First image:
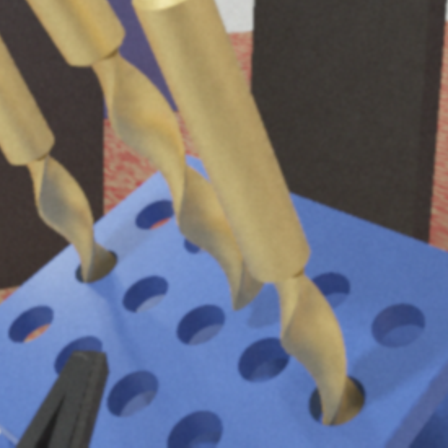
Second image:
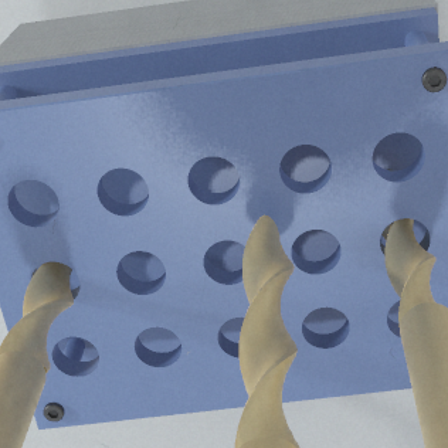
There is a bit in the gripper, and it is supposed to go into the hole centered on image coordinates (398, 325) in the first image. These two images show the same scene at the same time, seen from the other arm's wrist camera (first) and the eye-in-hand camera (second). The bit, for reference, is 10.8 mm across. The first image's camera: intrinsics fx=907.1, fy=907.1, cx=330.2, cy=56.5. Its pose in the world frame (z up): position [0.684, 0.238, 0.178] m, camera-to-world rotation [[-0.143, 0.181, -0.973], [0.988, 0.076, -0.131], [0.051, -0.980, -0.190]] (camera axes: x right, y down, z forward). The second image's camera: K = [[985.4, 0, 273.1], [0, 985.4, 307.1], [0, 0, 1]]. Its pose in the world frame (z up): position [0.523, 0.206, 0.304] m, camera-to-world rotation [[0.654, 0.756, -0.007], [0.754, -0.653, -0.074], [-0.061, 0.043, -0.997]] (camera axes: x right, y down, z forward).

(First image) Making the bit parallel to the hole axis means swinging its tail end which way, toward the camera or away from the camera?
Away
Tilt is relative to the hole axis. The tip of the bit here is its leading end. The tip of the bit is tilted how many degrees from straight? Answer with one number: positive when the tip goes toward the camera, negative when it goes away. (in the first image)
-3°
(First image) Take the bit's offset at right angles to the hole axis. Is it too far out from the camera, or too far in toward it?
Too far out from the camera, 18 mm.
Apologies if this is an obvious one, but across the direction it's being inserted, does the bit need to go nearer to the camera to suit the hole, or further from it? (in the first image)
nearer
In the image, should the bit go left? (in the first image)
No
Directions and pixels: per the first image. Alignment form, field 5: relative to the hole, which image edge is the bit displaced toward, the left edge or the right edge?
Left edge
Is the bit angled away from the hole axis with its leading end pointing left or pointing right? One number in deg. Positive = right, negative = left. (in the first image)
6
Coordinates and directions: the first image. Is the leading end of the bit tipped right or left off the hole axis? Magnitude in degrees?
Right, 6°
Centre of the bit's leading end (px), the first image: x=249, y=291
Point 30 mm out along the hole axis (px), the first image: x=361, y=215
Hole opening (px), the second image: x=398, y=157
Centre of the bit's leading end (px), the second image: x=268, y=236
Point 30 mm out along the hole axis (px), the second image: x=416, y=215
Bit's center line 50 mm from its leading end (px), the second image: x=268, y=388
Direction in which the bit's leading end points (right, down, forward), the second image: [0.00, -0.58, 0.81]
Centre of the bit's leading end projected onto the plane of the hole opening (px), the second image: x=268, y=223
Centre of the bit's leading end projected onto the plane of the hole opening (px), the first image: x=259, y=313
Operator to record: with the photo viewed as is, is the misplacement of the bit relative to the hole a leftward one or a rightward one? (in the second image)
Leftward
